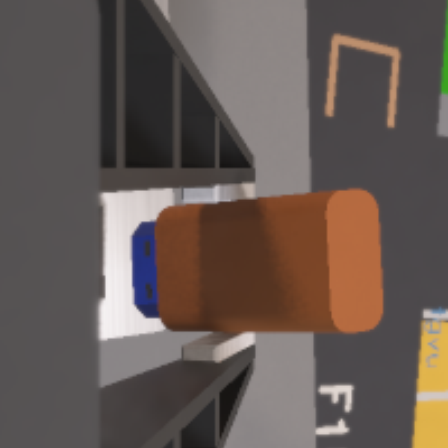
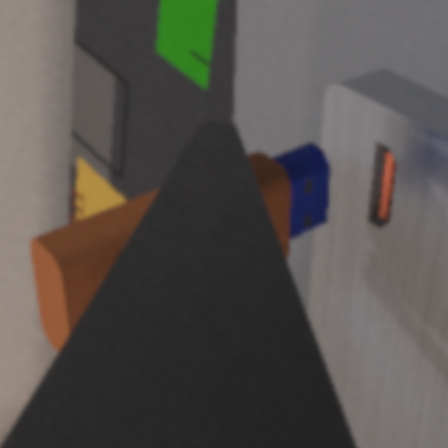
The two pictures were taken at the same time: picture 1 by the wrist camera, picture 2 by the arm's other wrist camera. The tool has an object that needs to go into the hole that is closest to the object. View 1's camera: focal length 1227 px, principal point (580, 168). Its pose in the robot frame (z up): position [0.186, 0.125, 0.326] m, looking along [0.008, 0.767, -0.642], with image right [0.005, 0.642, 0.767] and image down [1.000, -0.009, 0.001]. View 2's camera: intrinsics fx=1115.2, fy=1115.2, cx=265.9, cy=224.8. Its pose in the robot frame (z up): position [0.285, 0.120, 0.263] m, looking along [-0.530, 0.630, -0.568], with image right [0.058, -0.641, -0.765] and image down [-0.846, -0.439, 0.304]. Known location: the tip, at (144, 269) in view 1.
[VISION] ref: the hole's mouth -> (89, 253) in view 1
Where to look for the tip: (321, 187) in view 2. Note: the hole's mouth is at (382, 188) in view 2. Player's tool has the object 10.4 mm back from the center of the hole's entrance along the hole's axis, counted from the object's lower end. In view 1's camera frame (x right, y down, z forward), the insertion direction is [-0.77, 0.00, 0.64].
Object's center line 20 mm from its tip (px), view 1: (229, 265)
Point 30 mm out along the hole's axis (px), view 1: (202, 263)
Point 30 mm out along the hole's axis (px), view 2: (229, 249)
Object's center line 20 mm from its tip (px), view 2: (210, 234)
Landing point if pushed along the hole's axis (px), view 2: (370, 168)
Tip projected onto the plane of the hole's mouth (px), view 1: (108, 265)
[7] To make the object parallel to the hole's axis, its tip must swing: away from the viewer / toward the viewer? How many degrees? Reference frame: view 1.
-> 2 degrees away
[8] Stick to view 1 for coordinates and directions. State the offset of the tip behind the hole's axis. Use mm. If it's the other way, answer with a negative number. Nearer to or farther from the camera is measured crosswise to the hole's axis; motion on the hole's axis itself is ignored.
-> +3
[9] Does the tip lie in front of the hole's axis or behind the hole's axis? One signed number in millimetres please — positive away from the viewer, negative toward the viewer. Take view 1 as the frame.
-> +3
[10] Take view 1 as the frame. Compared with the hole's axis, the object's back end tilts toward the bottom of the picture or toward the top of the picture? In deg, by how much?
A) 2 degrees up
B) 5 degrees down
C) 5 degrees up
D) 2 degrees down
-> C
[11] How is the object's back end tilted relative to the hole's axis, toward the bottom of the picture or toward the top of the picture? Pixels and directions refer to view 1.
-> Up
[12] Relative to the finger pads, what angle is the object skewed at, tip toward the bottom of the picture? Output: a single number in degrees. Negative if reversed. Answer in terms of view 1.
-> +4
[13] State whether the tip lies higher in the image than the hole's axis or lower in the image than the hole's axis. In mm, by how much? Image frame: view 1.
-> 2 mm lower
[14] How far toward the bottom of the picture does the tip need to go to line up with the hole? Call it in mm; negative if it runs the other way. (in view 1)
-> -2
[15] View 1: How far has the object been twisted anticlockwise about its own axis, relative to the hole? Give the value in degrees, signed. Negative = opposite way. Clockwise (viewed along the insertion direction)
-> -2
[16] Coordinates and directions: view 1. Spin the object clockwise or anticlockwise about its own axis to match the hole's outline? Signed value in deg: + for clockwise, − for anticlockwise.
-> -2
